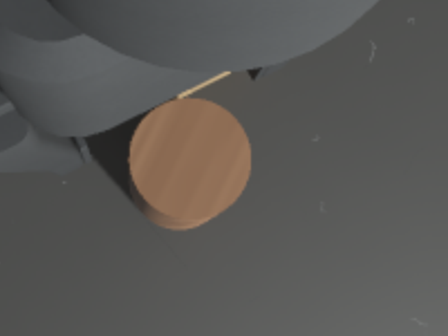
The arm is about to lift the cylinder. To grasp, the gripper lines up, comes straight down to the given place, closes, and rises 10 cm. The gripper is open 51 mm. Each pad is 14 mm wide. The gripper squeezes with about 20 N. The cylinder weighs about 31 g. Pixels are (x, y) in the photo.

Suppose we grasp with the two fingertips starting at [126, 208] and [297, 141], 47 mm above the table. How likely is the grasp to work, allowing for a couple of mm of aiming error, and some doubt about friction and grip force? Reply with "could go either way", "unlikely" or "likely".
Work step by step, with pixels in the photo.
Way in: clear.
The fingers overlap it by 18 mm from their tips.
Width at the pads: 31 mm
Once gripped, the pads press on it head-on.
Weight: about 31 g
Center of mass: [183, 169], 5 mm horizontally from the middle of where it's gripped
The pads can hold that.
Answer: likely
